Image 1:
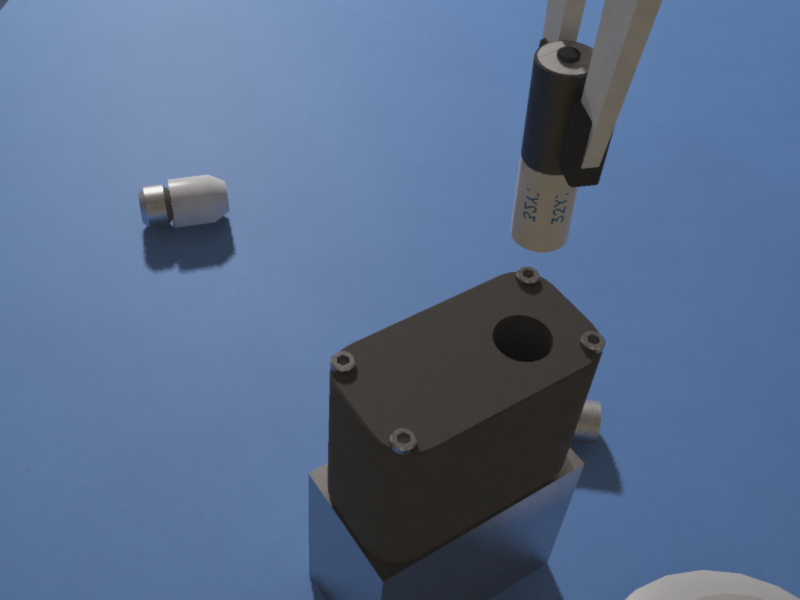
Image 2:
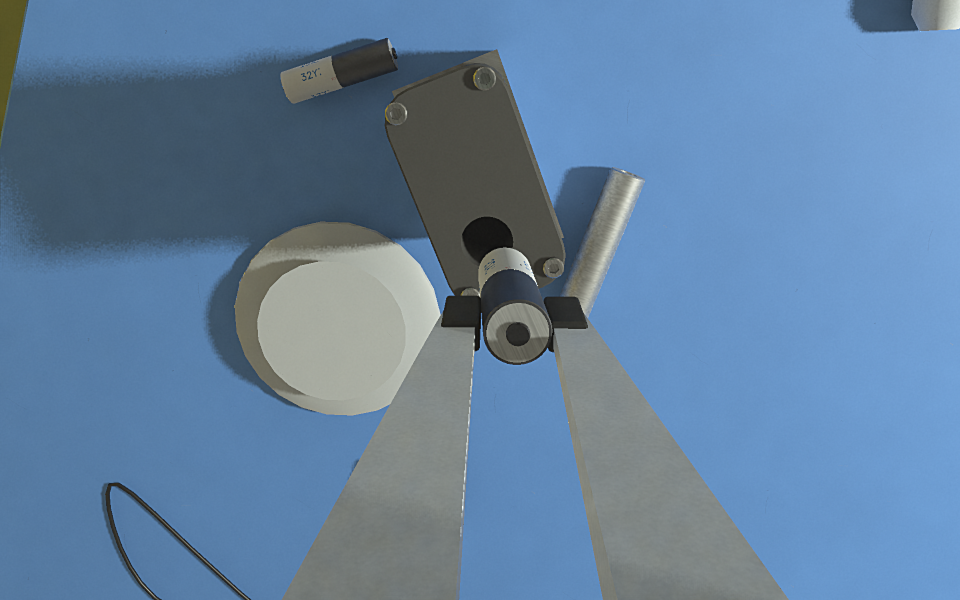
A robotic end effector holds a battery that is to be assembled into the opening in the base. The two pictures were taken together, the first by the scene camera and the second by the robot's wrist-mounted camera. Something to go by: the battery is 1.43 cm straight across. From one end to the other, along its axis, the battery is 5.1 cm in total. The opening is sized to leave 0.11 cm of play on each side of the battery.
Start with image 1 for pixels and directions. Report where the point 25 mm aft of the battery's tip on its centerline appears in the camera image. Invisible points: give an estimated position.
(552, 152)
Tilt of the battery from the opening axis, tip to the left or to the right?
Right
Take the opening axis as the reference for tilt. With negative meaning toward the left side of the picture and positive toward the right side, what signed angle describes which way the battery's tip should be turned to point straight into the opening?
-3°
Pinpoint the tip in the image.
(539, 233)
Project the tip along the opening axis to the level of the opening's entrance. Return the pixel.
(517, 324)
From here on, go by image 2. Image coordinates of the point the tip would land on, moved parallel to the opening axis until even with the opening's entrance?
(503, 242)
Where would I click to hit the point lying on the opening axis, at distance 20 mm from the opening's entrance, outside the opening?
(486, 259)
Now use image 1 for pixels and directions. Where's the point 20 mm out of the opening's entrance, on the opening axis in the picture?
(535, 287)
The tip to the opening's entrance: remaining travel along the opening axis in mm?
34.2 mm
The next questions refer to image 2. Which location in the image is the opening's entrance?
(487, 242)
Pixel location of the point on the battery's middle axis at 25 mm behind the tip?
(510, 299)
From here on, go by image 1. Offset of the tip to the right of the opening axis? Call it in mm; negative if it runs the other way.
-2.3
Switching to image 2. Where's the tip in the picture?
(504, 273)
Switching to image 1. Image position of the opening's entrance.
(523, 338)
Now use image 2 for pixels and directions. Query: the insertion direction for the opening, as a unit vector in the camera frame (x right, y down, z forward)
[0.02, -0.31, 0.95]
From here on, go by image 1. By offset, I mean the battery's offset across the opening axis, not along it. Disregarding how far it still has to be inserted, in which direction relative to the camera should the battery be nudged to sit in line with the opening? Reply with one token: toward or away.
toward
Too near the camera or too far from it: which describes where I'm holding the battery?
Too far from it.
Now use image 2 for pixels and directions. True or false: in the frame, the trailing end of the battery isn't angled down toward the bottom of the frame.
True
